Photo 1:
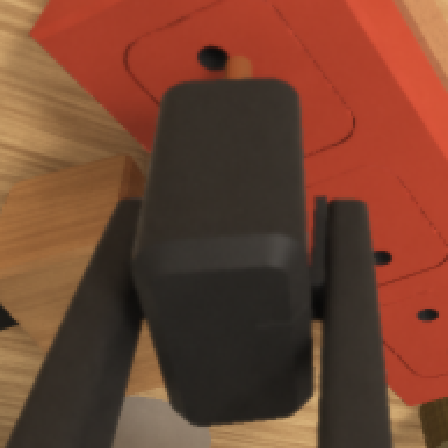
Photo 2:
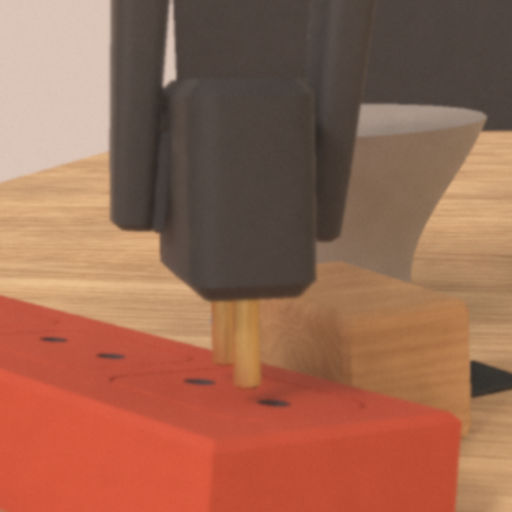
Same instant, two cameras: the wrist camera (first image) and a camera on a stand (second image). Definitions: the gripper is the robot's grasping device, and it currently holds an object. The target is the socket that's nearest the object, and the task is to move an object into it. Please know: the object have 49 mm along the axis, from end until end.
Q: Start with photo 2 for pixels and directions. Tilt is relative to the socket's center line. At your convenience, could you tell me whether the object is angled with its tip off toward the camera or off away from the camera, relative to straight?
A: Away
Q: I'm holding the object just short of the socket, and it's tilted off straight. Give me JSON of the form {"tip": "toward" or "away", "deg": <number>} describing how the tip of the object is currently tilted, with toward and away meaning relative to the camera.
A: {"tip": "away", "deg": 1.8}
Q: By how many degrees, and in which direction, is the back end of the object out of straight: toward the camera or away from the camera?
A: 1.8°, toward the camera
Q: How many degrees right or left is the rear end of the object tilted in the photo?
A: 5.3° left.
